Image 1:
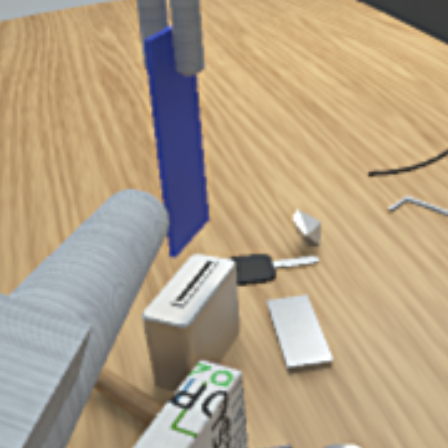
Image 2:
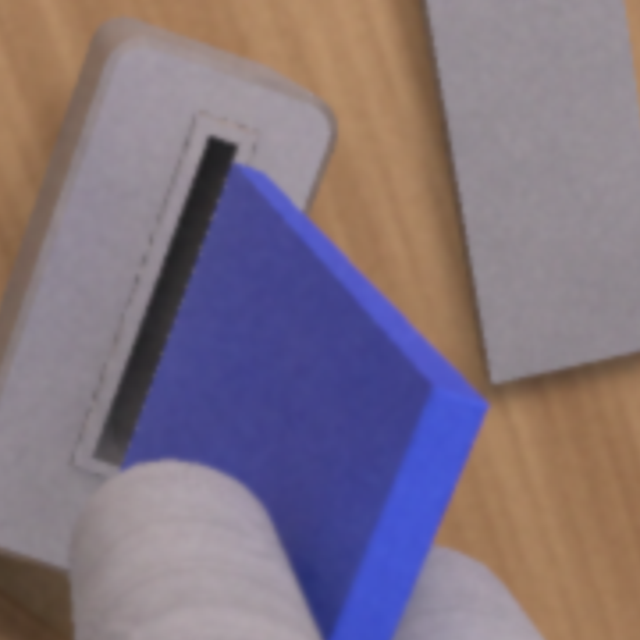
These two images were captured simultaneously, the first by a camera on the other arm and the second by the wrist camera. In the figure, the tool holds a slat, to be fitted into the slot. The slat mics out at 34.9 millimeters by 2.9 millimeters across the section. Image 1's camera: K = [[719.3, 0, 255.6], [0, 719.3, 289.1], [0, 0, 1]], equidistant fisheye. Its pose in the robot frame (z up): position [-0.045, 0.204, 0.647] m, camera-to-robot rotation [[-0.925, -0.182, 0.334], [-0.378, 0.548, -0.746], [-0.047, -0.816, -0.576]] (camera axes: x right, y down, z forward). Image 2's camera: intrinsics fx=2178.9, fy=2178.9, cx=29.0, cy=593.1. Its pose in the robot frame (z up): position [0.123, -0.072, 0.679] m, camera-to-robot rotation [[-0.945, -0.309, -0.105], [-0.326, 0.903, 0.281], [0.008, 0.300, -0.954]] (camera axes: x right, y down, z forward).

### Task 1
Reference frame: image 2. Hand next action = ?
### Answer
It's lined up and straight, so slide it straight in.
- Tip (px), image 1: (190, 238)
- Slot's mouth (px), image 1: (195, 280)
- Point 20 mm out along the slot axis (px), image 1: (191, 244)
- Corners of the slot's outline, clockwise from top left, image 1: (208, 260), (214, 261), (181, 301), (175, 300)
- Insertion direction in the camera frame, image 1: [0.05, 0.82, 0.58]
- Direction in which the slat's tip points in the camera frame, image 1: [0.05, 0.82, 0.58]
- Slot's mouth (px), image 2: (163, 304)
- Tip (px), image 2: (181, 347)
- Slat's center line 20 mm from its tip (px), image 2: (199, 393)
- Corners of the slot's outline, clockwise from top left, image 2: (209, 134), (239, 144), (121, 467), (91, 457)
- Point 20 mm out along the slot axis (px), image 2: (178, 341)
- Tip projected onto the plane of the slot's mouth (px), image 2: (164, 304)
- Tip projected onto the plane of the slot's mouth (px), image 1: (195, 280)
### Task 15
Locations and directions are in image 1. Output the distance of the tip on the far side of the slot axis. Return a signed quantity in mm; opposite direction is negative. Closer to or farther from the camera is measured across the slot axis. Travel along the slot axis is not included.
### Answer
0.0
